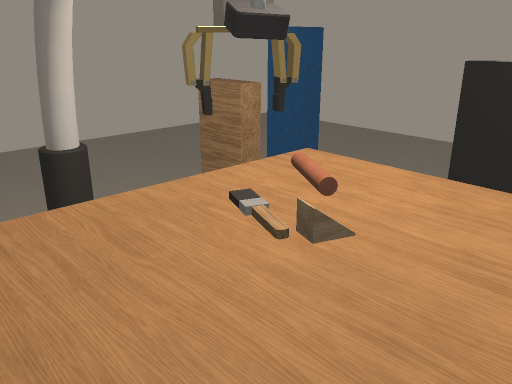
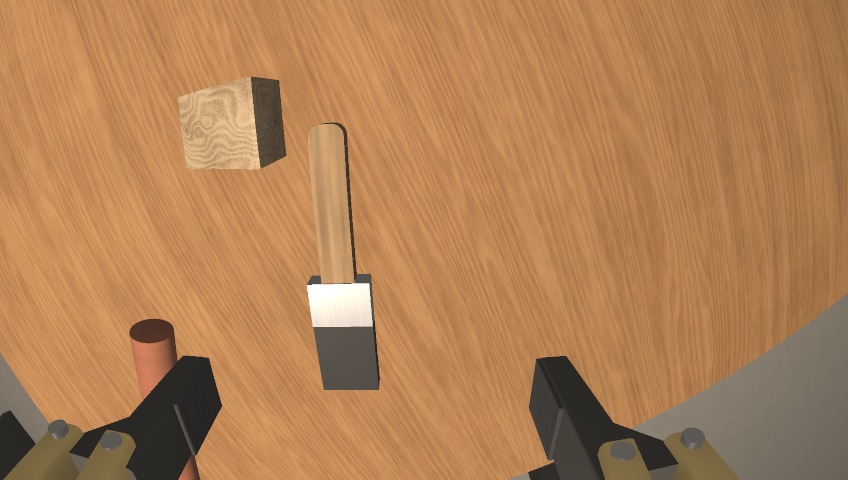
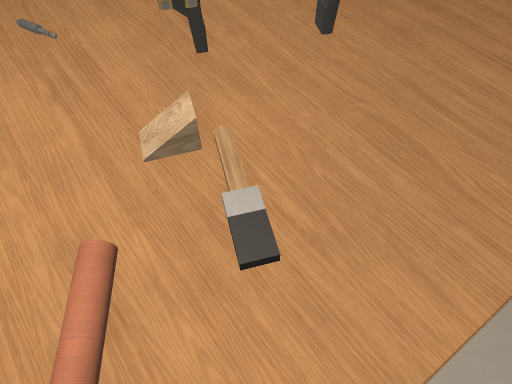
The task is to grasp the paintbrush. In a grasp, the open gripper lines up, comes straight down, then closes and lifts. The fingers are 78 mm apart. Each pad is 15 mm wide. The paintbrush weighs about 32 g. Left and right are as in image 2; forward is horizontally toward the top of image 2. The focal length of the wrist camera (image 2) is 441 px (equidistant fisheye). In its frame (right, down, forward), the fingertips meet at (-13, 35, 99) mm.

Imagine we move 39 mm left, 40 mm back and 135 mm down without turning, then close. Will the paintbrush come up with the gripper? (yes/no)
yes
